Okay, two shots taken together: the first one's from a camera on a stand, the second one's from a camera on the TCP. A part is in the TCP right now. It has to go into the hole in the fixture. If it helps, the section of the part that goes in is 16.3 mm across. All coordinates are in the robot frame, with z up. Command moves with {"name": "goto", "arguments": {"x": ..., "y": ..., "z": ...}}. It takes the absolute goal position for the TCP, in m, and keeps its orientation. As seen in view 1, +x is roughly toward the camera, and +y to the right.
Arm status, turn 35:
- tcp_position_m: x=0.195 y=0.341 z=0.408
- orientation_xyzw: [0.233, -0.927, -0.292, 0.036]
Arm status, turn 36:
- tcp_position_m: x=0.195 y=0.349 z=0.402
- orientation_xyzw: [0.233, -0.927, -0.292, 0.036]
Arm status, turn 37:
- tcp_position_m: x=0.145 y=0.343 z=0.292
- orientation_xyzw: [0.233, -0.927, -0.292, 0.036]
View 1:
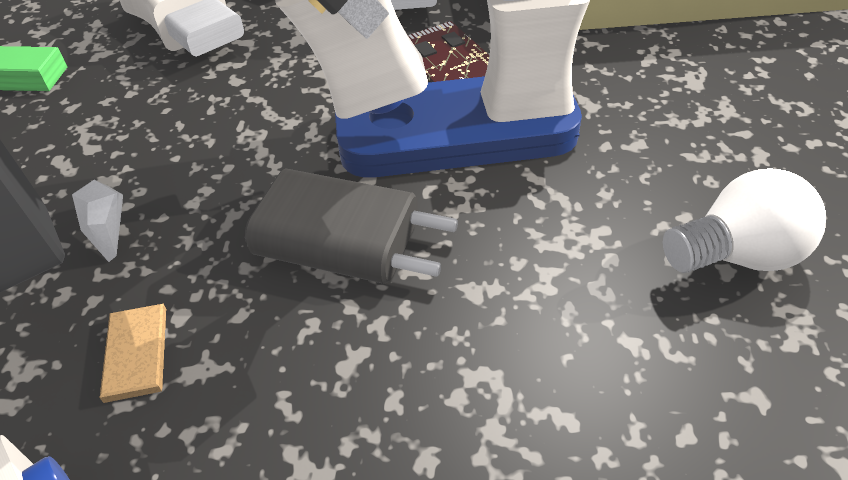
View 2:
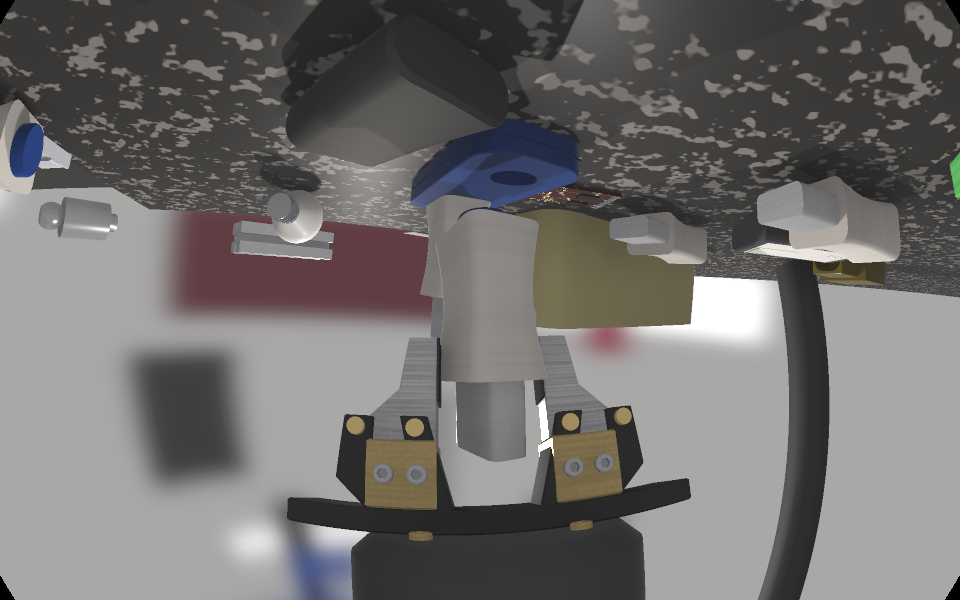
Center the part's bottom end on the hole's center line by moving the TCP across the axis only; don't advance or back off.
{"name": "goto", "arguments": {"x": 0.133, "y": 0.344, "z": 0.292}}
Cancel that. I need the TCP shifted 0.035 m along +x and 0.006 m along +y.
{"name": "goto", "arguments": {"x": 0.180, "y": 0.349, "z": 0.292}}
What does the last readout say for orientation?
[0.233, -0.927, -0.292, 0.036]
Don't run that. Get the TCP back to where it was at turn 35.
{"name": "goto", "arguments": {"x": 0.195, "y": 0.341, "z": 0.408}}
